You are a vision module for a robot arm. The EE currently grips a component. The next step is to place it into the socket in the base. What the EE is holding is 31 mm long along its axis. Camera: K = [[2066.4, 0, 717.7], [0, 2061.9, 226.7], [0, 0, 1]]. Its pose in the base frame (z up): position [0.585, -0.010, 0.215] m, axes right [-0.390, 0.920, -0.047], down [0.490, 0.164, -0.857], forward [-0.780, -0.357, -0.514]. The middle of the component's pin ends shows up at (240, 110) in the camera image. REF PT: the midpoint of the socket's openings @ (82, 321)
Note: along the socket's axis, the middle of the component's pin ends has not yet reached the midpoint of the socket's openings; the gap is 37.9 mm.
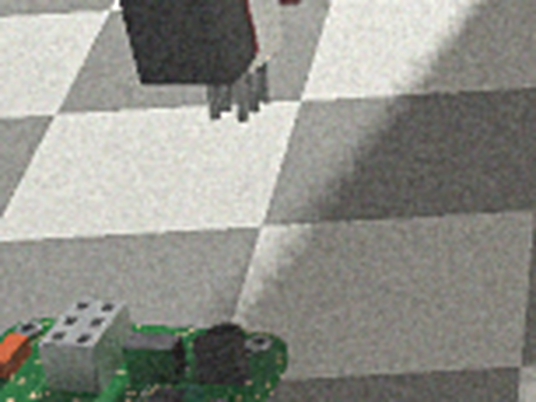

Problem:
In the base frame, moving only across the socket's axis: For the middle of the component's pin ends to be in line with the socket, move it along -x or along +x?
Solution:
+x

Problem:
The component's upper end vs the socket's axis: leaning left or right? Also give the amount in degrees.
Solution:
right, 5°

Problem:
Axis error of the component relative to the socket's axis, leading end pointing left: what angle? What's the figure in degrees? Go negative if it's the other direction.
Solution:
+5

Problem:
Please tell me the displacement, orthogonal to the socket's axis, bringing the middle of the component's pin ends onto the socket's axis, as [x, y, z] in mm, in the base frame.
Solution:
[19.8, -28.4, 0.0]

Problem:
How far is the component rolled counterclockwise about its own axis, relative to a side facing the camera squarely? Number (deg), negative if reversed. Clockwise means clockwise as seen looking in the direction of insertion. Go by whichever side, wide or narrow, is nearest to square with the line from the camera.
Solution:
-24

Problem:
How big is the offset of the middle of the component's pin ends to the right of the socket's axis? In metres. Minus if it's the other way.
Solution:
+0.034

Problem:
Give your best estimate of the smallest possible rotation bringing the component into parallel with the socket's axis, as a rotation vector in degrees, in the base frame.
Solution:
[-2, 10, 0]

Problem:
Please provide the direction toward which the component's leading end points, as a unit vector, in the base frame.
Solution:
[0.17, 0.04, -0.99]

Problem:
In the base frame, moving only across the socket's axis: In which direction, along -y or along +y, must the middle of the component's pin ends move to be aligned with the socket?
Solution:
-y

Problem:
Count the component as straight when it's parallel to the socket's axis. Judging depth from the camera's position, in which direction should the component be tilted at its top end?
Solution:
Toward the camera's position

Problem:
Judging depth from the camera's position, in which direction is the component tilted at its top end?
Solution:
Away from the camera's position

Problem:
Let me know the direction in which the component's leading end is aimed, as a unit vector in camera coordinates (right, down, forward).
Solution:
[0.01, 0.93, 0.36]

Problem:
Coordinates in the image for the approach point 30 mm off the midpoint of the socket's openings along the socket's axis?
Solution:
(46, 178)

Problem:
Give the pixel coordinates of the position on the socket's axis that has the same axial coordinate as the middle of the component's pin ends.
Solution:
(37, 138)

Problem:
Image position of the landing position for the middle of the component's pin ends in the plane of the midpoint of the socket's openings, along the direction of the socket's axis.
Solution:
(274, 292)

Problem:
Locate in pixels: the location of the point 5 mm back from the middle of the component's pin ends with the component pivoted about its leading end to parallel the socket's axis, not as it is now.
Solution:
(235, 85)
